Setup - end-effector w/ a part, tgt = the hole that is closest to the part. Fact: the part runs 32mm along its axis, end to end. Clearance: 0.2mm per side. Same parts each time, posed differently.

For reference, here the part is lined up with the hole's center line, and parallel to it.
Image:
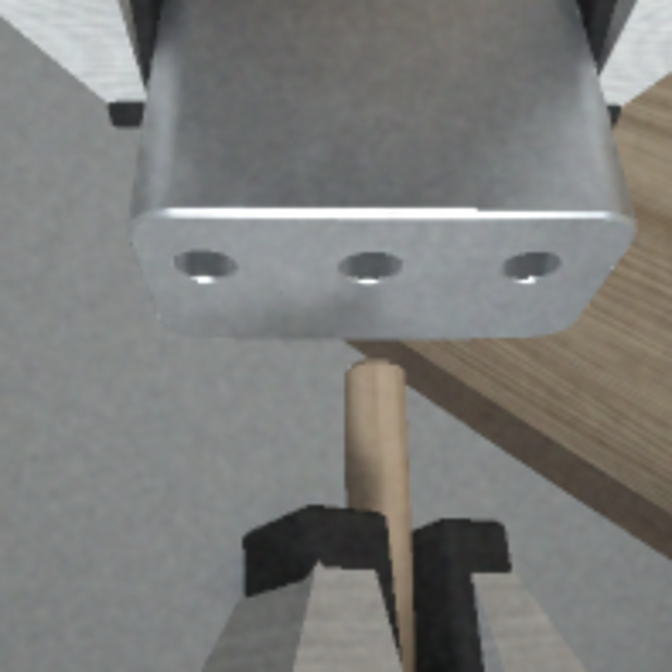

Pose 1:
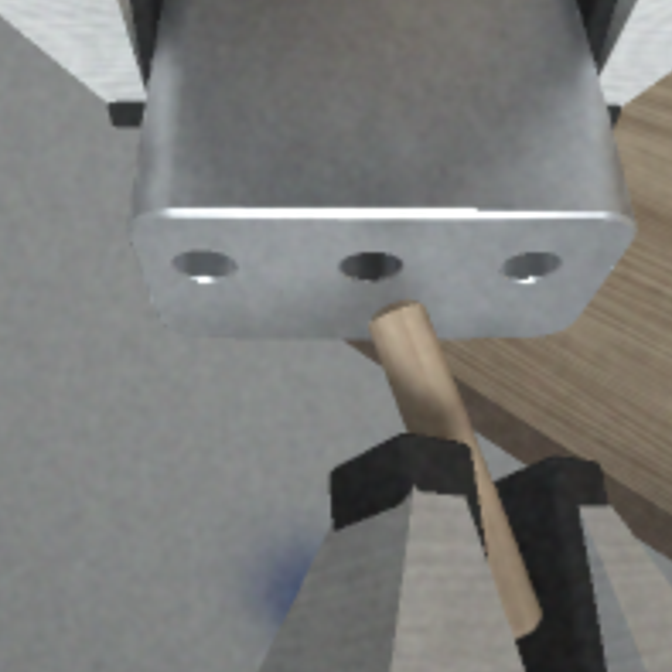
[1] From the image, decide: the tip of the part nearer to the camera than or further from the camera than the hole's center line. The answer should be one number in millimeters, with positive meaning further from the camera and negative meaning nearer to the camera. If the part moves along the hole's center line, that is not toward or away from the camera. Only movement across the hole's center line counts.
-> -2.5

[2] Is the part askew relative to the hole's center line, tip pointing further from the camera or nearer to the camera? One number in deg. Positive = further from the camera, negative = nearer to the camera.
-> -12

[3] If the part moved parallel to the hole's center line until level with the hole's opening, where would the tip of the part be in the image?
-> (390, 254)

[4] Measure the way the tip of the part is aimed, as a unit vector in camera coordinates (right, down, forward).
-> [-0.32, -0.88, 0.36]
